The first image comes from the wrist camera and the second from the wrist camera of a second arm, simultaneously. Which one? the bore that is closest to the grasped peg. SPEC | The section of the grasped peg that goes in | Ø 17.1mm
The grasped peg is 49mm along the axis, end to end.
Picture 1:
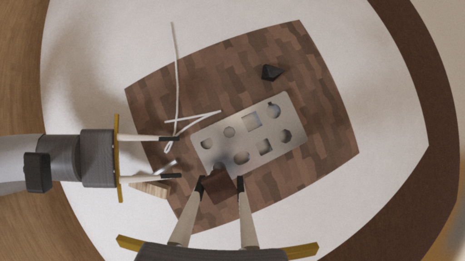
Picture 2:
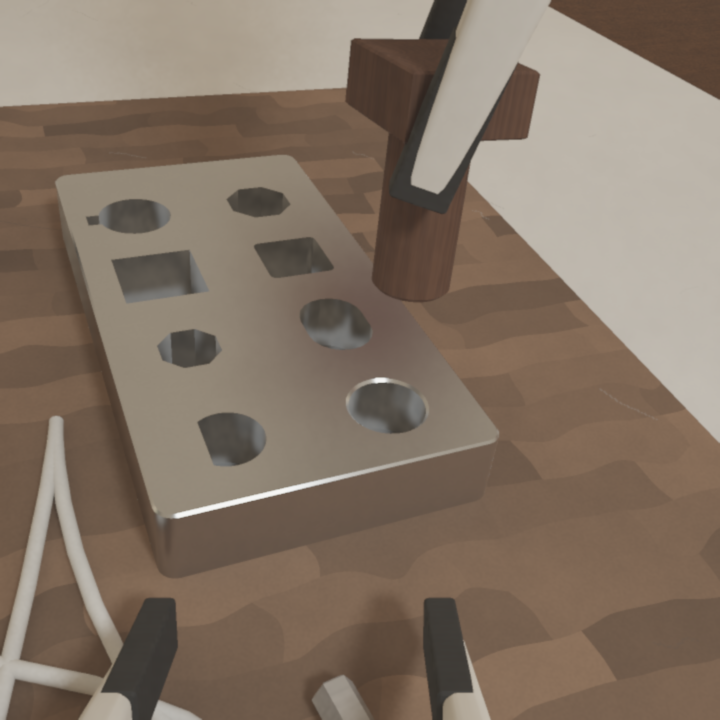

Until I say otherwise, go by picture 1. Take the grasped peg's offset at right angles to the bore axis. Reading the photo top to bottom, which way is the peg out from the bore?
Toward the bottom
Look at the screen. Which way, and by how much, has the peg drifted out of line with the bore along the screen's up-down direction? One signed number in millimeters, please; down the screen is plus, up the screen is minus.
+1 mm
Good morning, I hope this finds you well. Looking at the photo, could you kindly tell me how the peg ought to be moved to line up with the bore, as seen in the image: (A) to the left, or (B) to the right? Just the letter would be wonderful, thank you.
B
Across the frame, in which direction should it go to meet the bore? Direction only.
right
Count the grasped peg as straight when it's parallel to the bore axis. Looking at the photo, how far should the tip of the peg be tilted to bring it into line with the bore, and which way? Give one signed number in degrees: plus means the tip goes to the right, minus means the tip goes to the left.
7°
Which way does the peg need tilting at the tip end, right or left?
Right
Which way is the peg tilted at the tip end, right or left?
Left
